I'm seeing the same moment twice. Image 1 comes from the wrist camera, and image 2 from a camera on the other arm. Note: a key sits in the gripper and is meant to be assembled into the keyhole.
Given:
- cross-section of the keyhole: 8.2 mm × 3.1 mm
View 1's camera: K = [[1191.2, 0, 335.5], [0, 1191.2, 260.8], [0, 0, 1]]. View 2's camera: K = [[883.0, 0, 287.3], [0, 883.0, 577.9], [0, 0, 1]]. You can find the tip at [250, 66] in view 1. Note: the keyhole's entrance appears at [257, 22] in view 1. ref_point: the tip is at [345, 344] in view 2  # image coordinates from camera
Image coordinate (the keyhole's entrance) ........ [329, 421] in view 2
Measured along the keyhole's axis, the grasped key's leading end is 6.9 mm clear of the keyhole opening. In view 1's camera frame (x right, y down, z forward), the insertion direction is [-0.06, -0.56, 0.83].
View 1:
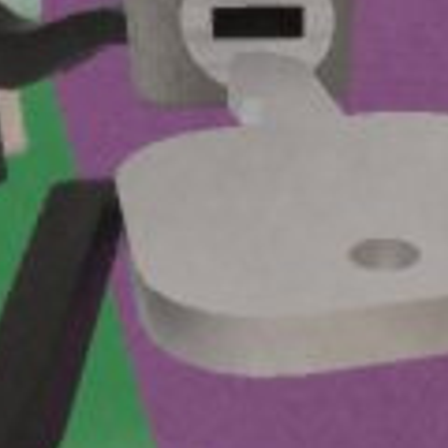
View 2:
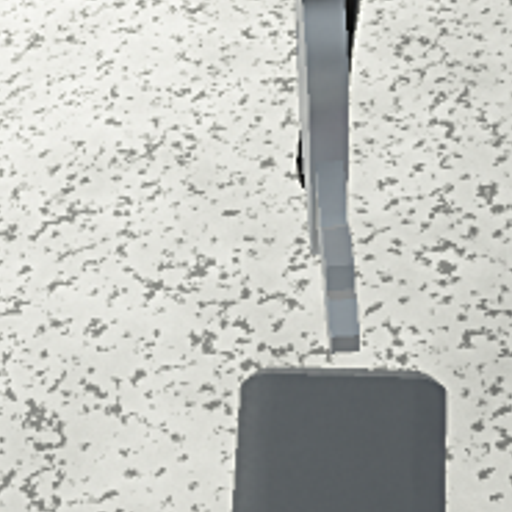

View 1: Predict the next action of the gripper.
Tilt the key's back end 11° left and 7° away from the camera, pivoting on its tip. Move the key 0.7 mm right and 1.1 mm towards the camera. Then guide it straight in.
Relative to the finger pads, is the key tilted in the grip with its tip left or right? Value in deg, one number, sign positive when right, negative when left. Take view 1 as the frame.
-16
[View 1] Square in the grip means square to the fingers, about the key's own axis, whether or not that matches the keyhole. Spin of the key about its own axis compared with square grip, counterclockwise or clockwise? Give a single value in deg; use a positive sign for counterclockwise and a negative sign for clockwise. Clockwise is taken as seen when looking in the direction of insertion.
1
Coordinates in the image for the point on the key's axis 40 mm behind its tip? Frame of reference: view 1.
[383, 281]
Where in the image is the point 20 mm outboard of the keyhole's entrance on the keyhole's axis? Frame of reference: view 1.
[259, 126]
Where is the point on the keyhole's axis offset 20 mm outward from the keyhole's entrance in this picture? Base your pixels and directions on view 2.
[338, 214]
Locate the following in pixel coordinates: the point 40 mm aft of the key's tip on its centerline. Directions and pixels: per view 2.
[313, 32]
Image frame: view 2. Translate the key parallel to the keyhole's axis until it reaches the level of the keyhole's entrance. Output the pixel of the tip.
[341, 418]
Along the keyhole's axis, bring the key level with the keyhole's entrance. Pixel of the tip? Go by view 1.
[249, 33]
